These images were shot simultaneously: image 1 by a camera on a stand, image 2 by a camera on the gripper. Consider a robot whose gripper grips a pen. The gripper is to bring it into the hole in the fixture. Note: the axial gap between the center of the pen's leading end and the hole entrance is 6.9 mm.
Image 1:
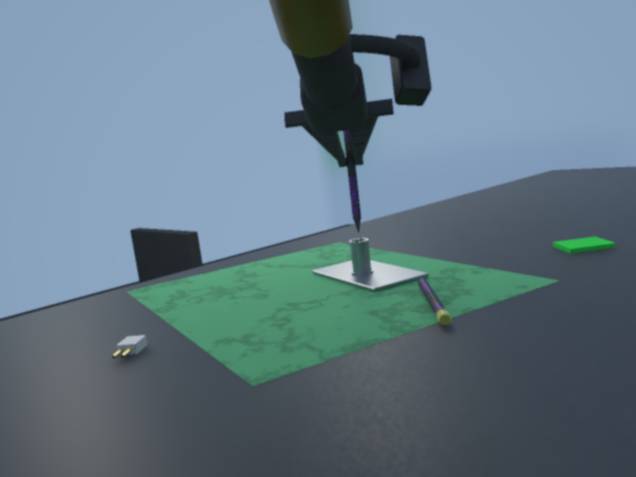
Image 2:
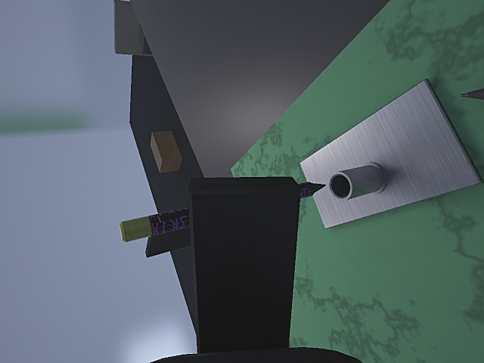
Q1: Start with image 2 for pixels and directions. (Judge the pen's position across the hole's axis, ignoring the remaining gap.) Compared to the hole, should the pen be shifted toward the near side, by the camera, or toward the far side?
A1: Toward the near side, 6 mm.
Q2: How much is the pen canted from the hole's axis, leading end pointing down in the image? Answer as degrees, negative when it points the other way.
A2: 0
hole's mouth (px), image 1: (358, 240)
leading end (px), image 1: (358, 233)
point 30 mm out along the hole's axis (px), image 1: (355, 213)
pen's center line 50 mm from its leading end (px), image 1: (353, 188)
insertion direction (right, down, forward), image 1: [0.12, 0.98, 0.17]
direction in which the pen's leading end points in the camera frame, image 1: [0.12, 0.98, 0.17]
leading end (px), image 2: (325, 185)
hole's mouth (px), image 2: (339, 186)
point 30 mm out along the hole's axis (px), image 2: (308, 194)
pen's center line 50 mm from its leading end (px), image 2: (269, 198)
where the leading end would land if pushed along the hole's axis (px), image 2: (332, 183)
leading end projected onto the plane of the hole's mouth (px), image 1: (359, 239)
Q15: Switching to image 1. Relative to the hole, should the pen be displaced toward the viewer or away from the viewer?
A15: Toward the viewer
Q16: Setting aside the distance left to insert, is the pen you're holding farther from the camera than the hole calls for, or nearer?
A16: Farther
